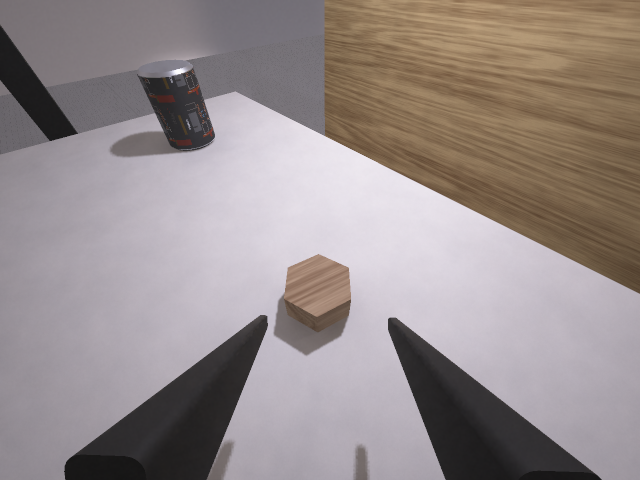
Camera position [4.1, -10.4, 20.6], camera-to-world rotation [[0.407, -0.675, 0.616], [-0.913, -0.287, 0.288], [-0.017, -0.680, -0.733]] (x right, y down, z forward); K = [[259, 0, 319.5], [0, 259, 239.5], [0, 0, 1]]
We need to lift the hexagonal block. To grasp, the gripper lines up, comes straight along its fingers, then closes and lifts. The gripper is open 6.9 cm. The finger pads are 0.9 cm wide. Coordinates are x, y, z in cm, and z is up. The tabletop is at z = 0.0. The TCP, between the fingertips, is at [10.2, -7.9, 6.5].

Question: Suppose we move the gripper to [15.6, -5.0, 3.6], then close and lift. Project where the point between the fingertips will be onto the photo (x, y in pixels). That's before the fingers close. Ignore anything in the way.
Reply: [320, 267]

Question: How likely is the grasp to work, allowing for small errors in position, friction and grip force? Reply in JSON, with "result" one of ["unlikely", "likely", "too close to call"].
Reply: {"result": "unlikely"}

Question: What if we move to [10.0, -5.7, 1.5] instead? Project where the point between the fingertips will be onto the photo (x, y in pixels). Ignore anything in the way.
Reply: [299, 343]

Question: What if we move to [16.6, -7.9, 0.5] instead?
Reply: [354, 290]

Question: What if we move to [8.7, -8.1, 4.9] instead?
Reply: [320, 357]

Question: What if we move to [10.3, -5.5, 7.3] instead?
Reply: [290, 298]
